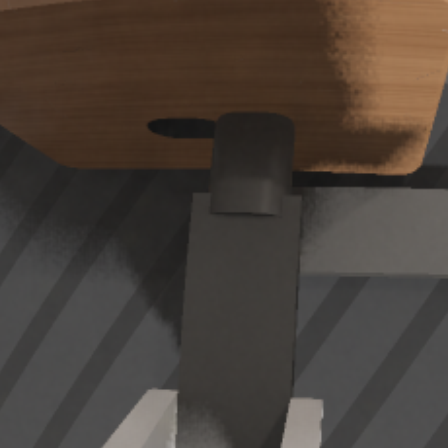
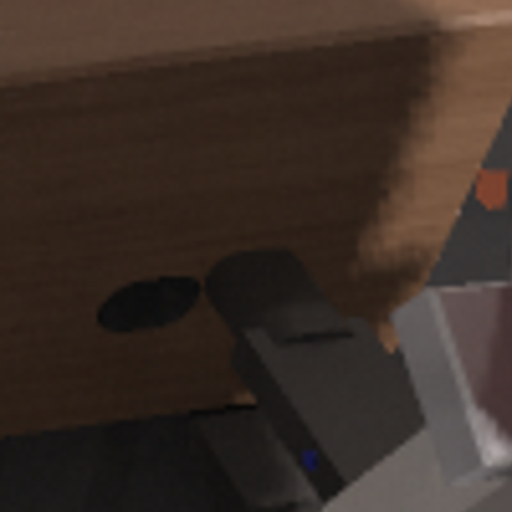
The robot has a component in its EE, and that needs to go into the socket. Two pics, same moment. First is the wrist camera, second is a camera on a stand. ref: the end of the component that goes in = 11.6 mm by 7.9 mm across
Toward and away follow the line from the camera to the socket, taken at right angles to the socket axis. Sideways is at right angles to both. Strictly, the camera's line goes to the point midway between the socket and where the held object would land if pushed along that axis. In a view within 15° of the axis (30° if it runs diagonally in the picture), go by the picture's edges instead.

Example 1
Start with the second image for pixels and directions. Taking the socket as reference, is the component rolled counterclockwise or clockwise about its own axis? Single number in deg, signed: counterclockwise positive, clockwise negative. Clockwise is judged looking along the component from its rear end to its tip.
-2.9

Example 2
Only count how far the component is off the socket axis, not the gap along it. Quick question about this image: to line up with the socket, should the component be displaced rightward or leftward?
It should be displaced leftward.

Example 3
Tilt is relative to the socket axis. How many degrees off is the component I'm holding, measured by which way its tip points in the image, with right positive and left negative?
-2.0°

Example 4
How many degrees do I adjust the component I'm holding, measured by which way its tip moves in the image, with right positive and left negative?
2.0°
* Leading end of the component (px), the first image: x=255, y=122
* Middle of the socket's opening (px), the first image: x=187, y=128
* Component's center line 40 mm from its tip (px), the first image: x=235, y=407
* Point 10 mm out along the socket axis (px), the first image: x=180, y=191
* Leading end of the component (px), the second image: x=249, y=272
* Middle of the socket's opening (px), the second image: x=149, y=304
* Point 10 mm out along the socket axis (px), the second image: x=184, y=364
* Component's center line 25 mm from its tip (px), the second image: x=353, y=422
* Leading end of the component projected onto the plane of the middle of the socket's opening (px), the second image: x=247, y=271
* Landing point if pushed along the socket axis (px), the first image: x=255, y=120
